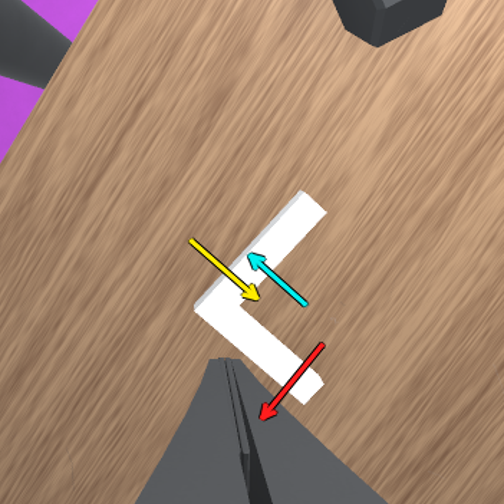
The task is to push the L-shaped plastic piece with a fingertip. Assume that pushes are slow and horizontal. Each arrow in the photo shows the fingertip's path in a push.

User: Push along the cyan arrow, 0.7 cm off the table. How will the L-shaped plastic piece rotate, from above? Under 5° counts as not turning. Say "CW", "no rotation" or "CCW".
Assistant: CCW
